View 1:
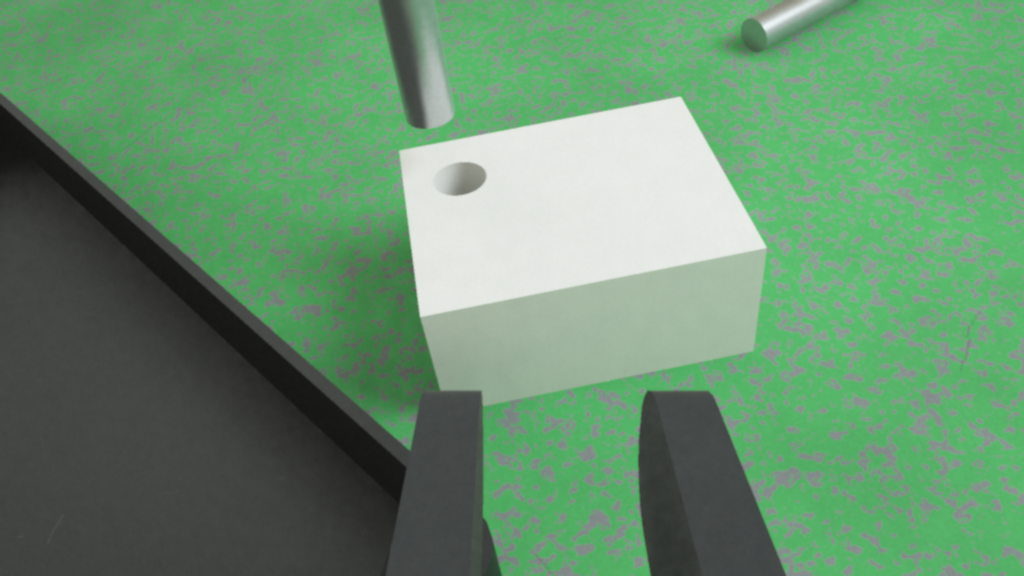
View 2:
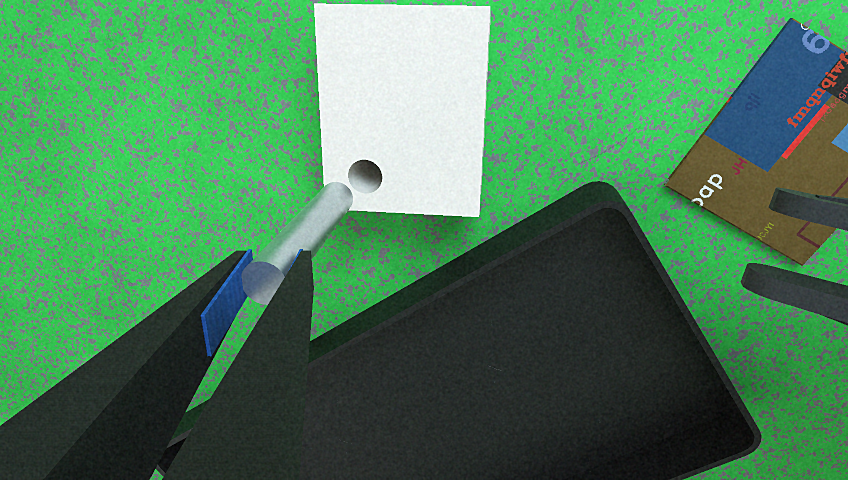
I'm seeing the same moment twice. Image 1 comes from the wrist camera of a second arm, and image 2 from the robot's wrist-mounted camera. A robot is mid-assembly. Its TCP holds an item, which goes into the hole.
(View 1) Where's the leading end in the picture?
(430, 114)
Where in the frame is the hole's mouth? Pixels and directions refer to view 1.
(459, 178)
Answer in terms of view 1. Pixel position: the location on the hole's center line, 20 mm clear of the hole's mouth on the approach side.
(444, 99)
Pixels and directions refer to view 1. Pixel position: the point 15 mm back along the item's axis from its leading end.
(416, 50)
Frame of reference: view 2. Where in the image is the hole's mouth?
(365, 176)
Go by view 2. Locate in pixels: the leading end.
(336, 197)
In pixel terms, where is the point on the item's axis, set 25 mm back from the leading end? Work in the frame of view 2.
(313, 224)
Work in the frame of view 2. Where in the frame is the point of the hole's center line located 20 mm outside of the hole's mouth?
(351, 194)
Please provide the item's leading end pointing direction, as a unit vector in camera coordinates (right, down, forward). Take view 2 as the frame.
[0.12, -0.37, 0.92]
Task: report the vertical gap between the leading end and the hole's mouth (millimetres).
13.2 mm
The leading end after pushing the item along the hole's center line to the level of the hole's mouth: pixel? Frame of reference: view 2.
(346, 185)
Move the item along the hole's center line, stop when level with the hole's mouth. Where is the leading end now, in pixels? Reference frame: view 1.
(440, 164)
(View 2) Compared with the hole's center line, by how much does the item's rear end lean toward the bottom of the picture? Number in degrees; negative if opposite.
0
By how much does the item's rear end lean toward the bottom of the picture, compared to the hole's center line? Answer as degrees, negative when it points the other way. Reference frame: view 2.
0
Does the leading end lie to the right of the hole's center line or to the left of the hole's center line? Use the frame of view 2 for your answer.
Left
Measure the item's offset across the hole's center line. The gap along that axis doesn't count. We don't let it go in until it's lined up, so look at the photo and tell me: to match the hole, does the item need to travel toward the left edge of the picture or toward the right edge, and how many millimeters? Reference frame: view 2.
Toward the right edge, 6.4 mm
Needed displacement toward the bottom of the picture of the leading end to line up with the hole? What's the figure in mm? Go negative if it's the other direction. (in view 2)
-3.4
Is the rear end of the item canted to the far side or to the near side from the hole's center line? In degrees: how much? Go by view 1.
0°
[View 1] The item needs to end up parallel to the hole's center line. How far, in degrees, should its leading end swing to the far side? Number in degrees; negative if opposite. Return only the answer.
0
